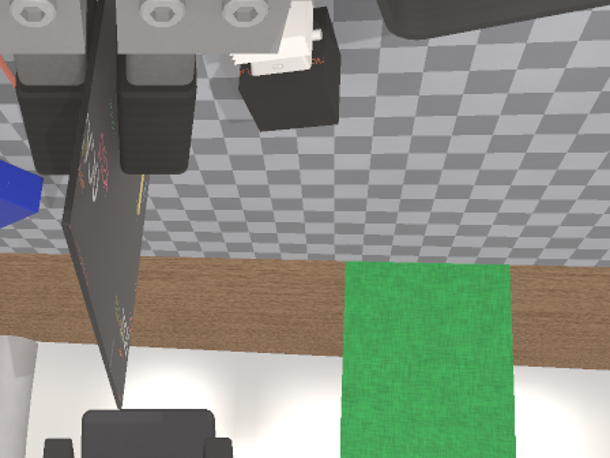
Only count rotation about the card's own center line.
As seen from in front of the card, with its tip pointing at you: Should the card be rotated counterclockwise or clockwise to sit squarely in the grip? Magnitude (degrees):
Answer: Clockwise, 7°
